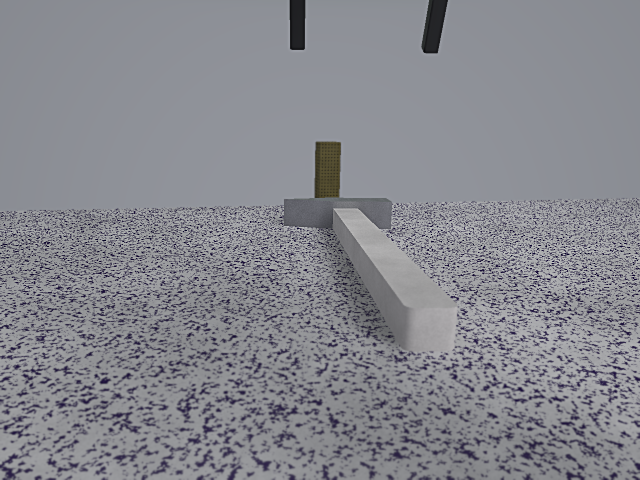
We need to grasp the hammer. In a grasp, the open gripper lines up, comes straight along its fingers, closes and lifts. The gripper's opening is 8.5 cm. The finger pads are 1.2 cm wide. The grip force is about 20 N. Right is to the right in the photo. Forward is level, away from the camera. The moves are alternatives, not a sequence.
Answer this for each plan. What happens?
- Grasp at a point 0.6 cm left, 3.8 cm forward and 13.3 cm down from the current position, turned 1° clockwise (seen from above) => It's held firmly, and lifts cleanly.
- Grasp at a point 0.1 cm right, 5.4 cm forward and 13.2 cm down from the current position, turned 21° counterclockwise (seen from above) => It's held firmly, and lifts cleanly.
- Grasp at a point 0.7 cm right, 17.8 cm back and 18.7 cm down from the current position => A finger hits the table on the way in.
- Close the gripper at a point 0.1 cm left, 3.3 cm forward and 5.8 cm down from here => The fingers miss it, and close on air.
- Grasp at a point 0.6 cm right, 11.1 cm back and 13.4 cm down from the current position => It swings in the fingers, since they grip too far from its center of mass.
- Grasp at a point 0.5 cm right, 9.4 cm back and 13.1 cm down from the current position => It swings in the fingers, since they grip too far from its center of mass.
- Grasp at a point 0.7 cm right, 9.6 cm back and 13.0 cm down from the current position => It swings in the fingers, since they grip too far from its center of mass.
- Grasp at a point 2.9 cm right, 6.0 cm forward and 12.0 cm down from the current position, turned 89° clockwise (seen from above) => It's held firmly, and lifts cleanly.
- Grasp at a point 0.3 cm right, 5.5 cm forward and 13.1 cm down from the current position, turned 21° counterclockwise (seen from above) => It's held firmly, and lifts cleanly.
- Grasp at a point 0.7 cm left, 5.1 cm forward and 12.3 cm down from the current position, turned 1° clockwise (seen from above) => A finger hits the hammer on the way in.
